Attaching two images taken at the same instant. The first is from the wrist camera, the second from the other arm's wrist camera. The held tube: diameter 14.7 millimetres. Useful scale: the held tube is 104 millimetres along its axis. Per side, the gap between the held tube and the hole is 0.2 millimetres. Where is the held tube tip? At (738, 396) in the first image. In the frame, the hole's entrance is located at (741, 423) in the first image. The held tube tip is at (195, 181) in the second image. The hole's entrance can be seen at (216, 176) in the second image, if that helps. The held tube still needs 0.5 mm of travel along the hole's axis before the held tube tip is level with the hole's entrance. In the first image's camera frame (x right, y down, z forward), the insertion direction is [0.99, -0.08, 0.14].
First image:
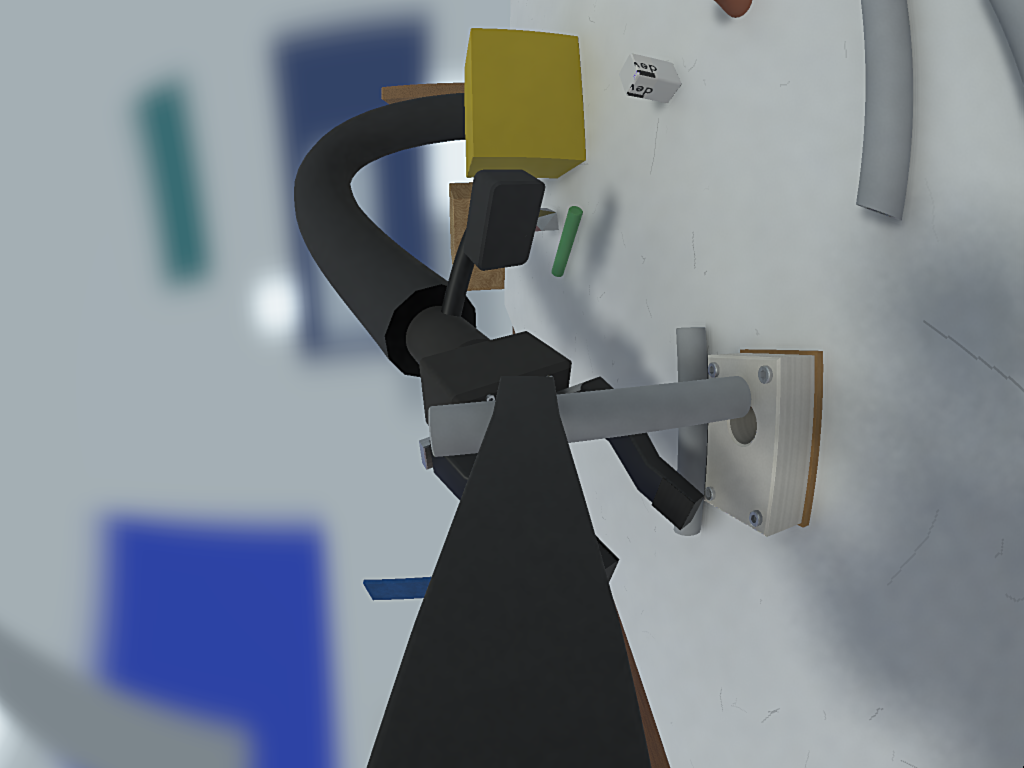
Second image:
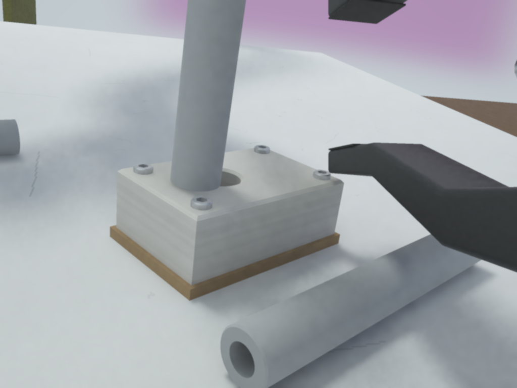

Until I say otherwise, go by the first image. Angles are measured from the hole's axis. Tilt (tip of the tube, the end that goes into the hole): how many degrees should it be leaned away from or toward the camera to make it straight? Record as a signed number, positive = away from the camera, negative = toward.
2°
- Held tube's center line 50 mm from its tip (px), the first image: (610, 413)
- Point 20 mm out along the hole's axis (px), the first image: (697, 430)
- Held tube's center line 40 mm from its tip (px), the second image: (212, 41)
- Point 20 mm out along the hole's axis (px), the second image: (222, 112)
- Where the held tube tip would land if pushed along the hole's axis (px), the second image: (195, 182)
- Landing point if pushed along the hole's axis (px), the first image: (739, 396)

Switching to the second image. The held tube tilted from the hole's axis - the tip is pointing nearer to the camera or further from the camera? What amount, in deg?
Further, 1°

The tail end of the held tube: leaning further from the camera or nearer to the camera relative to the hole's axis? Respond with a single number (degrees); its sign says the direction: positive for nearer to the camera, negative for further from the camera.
+1
